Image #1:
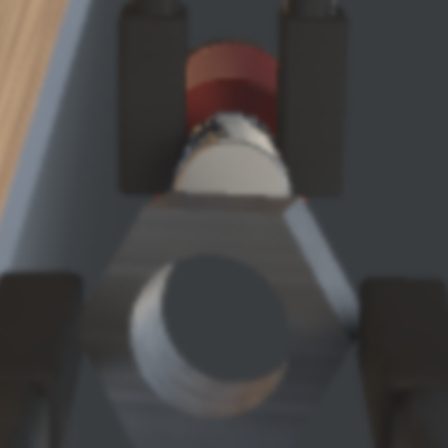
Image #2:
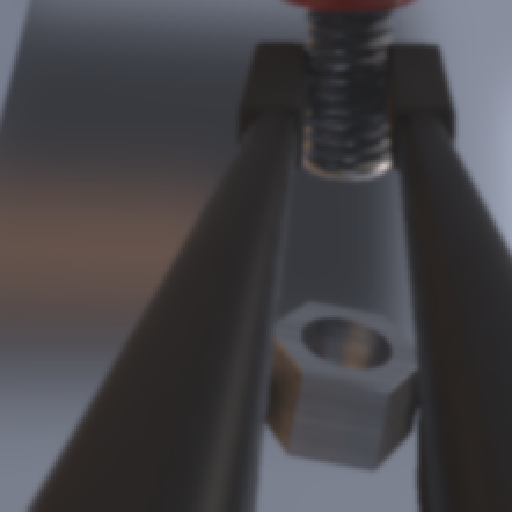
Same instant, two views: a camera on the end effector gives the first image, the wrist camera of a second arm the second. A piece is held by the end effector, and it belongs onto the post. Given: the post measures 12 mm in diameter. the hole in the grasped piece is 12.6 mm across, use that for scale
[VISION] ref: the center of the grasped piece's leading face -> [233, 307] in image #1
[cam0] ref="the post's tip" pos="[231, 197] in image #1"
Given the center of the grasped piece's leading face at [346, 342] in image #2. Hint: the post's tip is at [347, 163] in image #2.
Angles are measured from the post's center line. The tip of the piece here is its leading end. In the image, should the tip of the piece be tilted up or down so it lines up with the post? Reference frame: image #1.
up

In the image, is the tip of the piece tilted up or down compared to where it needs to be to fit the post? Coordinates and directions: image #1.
down

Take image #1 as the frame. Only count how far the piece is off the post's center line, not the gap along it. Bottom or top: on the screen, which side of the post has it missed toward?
bottom

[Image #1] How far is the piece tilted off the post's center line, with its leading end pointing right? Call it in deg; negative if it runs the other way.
10

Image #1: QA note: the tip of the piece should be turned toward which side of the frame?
Left
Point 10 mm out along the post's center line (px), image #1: [232, 216]
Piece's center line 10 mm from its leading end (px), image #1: [211, 335]
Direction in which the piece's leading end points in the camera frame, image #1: [0.18, 0.03, 0.98]
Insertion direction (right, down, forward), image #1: [0.00, -0.01, 1.00]
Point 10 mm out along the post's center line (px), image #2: [346, 239]
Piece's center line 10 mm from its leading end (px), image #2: [332, 415]
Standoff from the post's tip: 26.0 mm
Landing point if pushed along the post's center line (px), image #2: [348, 150]
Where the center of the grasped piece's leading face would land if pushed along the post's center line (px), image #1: [232, 242]

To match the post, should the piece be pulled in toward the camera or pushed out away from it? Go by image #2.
Pulled in

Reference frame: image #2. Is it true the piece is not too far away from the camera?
No

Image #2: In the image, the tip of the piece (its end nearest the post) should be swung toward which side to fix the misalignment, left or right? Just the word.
left

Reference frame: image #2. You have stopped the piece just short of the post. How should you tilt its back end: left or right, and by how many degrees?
Right, 10°

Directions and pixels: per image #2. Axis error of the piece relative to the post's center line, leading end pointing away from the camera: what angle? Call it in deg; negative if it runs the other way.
2

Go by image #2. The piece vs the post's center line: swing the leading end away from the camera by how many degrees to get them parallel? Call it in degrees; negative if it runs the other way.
-2
